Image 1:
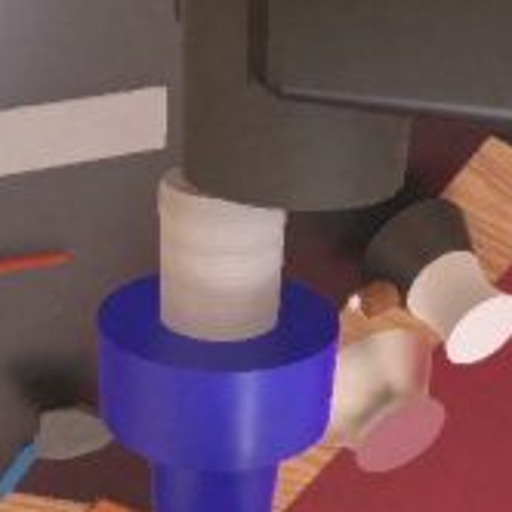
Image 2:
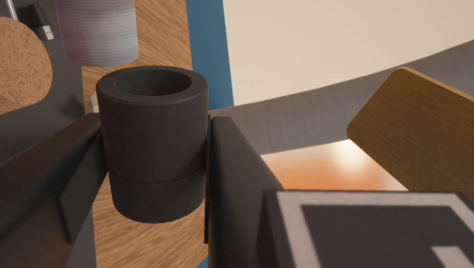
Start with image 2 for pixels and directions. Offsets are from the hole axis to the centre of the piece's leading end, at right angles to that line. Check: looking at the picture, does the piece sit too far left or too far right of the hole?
Too far left

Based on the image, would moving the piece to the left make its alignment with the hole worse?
Yes

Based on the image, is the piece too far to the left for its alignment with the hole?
Yes

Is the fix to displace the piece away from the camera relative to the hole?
No

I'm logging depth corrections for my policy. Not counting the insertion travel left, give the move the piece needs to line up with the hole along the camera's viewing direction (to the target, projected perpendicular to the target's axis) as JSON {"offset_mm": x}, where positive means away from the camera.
{"offset_mm": -6}
